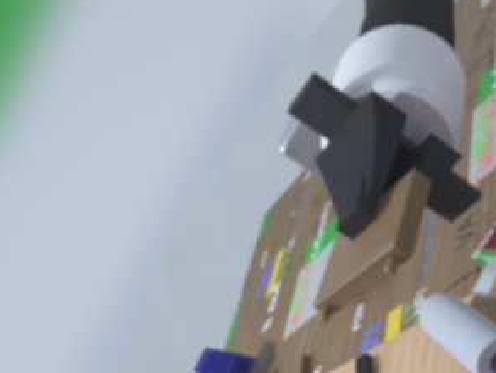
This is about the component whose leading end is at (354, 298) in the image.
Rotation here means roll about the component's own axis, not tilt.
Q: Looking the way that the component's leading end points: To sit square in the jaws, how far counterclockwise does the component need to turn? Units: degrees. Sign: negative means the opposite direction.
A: -2
